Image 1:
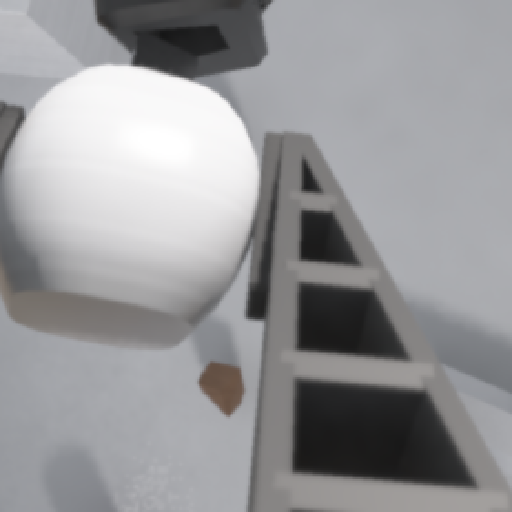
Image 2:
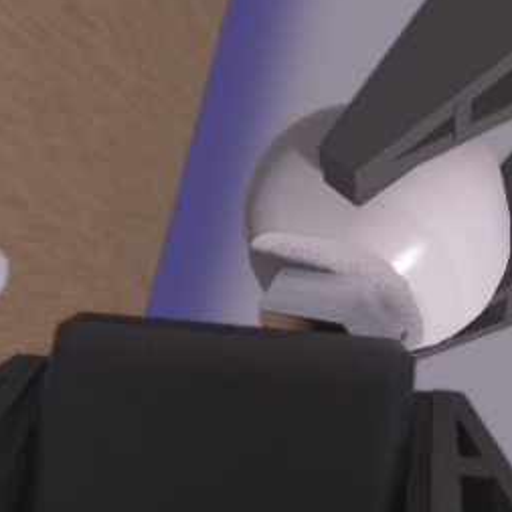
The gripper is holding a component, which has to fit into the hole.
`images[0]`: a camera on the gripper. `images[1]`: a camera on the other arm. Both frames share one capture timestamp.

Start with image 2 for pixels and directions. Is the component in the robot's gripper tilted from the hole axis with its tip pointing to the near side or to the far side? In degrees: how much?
Near side, 14°
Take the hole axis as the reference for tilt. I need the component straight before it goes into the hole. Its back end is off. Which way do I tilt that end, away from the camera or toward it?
Toward the camera.
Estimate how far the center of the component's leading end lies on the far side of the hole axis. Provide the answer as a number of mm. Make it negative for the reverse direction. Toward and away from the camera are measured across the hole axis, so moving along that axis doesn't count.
+3.9
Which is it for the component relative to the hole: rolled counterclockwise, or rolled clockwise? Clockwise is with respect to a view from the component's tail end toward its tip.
Clockwise
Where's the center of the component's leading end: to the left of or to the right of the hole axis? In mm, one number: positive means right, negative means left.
+2.4
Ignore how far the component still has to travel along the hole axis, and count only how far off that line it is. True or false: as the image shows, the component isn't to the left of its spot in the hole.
True
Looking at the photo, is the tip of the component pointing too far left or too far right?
It's pointing too far left.
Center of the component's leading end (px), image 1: (159, 69)
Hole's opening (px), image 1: (187, 43)
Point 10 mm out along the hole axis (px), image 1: (197, 112)
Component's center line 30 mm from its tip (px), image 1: (109, 281)
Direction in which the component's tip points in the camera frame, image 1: [0.11, -0.85, 0.51]
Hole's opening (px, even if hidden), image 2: (287, 352)
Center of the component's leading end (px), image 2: (309, 336)
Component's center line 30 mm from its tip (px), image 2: (403, 183)
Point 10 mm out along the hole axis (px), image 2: (297, 275)
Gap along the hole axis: 3.5 mm
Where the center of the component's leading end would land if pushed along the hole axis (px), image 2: (305, 363)
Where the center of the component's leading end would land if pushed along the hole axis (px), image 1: (155, 45)
